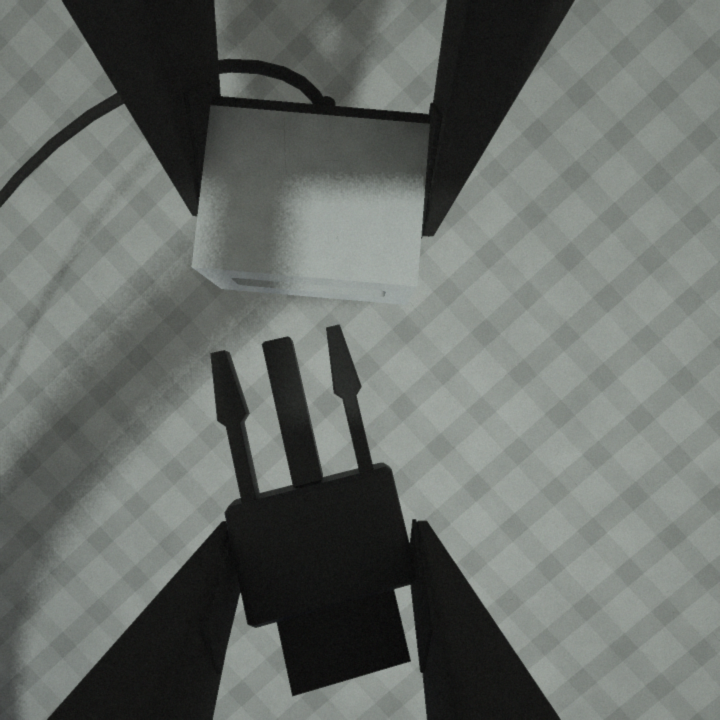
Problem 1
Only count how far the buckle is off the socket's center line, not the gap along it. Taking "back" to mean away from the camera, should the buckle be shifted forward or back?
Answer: forward
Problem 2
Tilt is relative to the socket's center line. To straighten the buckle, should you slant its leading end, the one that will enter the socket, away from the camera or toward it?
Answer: toward
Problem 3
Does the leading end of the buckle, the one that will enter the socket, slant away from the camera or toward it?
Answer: away
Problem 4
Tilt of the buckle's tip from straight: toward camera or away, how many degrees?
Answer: Away, 4°
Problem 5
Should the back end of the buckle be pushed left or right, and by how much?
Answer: Left, 18°
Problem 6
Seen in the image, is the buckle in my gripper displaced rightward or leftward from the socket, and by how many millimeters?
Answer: Leftward, 5.5 mm
